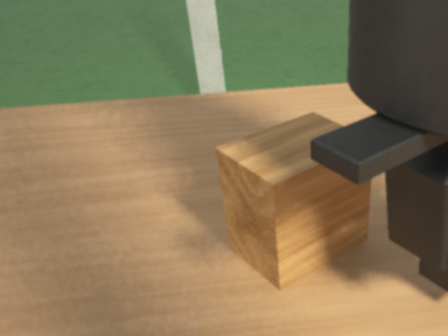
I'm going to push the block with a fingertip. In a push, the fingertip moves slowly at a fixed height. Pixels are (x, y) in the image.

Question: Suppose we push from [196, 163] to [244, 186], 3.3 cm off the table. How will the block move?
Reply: It slides, and turns counterclockwise by about 15° (seen from above).
